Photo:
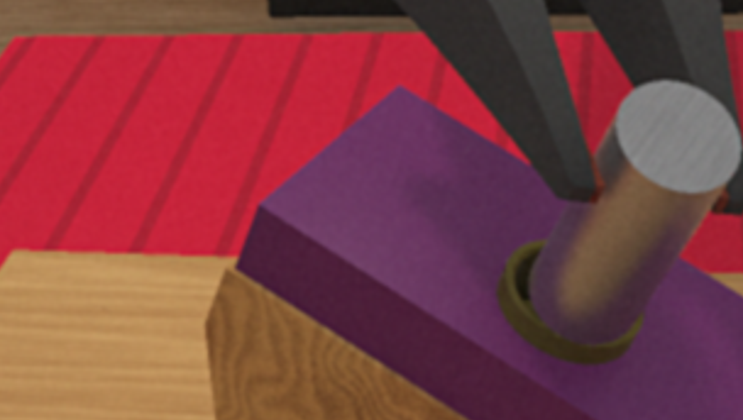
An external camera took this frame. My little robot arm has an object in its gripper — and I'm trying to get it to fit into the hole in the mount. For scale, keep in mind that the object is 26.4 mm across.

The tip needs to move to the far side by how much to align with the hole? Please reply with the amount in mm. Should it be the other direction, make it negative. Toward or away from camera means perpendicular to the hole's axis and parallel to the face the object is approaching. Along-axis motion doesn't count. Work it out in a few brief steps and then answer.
Tip at (585, 292), hole at (575, 291)
Gap along the axis ≈ 6.5 mm
Pushed straight in, it lands at (574, 312)
Its miss has a component of 18.1 px to the near side
Scale that way ≈ 2.74 px/mm
Offset = 18.1 / 2.74 = 6.6 mm
So: +6.6
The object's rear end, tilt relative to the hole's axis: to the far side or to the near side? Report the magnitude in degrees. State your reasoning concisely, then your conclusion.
If it were straight, the object would be seen about 52° from end-on
It's seen about 33° from end-on
Its rear end leans 52 - 33 = 19° to the near side, so its tip points to the far side
So: 19 deg to the near side
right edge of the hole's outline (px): (631, 321)
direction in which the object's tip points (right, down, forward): [-0.28, 0.58, 0.76]
